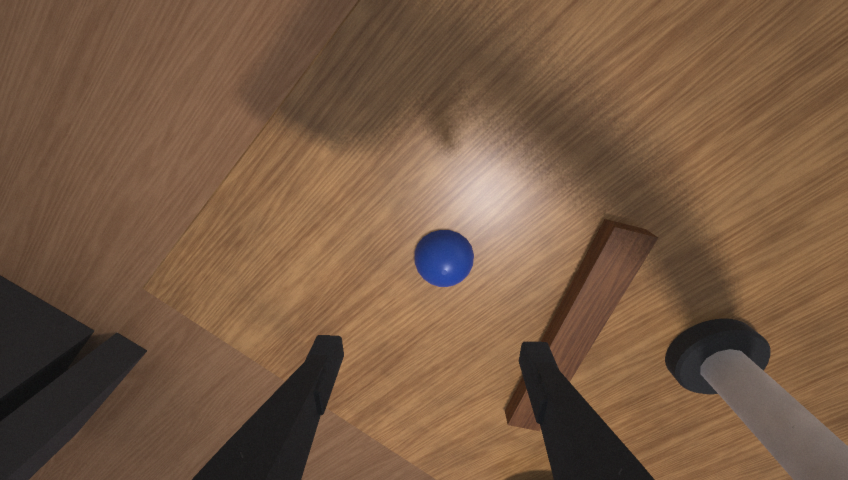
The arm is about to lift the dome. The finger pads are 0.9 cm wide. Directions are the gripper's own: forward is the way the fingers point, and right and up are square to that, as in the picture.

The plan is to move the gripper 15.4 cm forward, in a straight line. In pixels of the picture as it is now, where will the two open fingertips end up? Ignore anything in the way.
(391, 215) and (478, 216)

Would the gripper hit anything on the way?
No.
